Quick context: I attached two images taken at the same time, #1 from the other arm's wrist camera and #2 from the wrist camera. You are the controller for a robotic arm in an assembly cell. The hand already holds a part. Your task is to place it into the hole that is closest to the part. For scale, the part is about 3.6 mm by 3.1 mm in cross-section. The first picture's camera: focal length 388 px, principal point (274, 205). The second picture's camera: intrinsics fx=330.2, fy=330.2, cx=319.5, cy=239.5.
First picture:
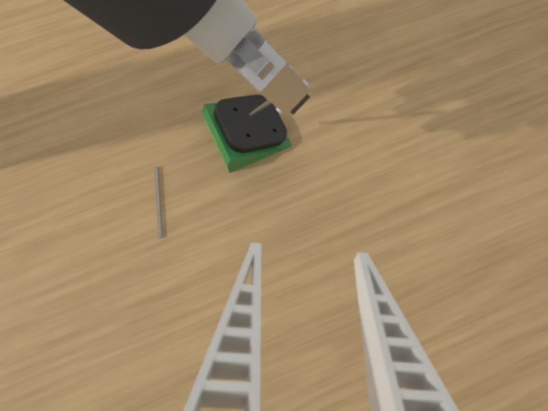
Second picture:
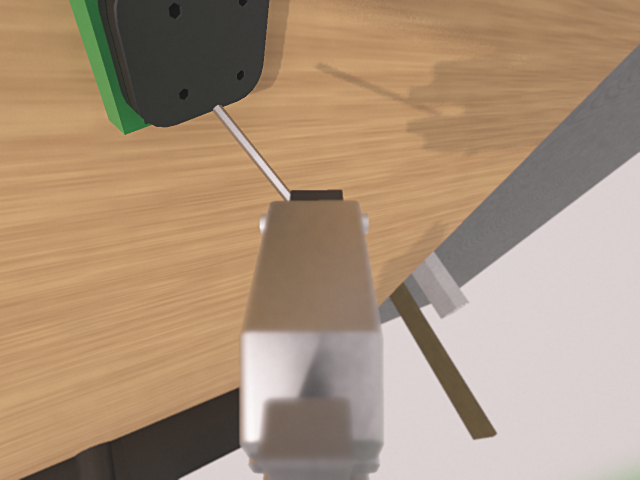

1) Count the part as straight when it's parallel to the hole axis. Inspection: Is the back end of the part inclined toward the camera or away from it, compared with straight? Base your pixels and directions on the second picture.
The back end is inclined 15.5° away from the camera.

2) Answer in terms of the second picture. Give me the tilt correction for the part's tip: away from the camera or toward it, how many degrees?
Away from the camera, 15.5°

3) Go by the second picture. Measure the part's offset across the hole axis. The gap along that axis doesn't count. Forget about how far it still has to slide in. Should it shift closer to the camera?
No

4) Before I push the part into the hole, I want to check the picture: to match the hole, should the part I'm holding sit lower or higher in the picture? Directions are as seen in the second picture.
lower

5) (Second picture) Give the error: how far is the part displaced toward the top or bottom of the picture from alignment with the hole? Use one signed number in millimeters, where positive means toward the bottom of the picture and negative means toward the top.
-3 mm

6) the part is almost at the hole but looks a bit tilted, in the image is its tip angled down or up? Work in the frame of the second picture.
its tip is angled up.

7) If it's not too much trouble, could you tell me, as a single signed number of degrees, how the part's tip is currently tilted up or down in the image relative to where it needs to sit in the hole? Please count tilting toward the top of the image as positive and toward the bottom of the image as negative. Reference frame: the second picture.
+11.9°
